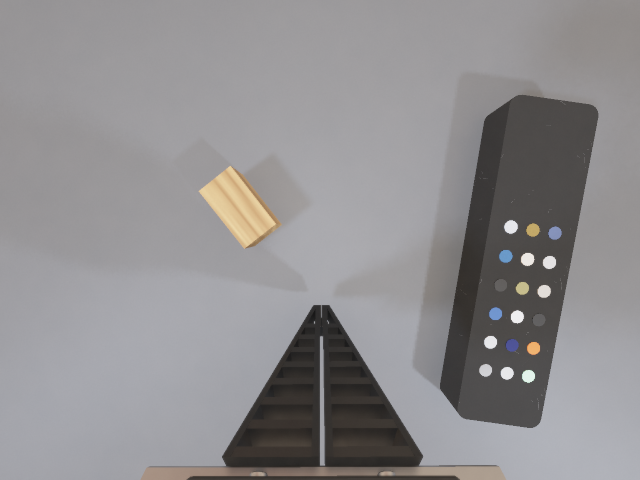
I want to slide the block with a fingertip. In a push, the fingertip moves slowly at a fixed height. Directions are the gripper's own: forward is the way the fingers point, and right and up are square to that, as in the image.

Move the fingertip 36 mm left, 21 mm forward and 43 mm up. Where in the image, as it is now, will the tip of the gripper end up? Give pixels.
[256, 227]

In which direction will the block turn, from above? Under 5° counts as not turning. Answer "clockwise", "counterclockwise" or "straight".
straight

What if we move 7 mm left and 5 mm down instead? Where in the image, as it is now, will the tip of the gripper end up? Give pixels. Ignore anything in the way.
[309, 315]

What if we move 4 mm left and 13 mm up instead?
[314, 292]

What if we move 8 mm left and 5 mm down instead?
[307, 315]

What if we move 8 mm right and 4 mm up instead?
[334, 304]
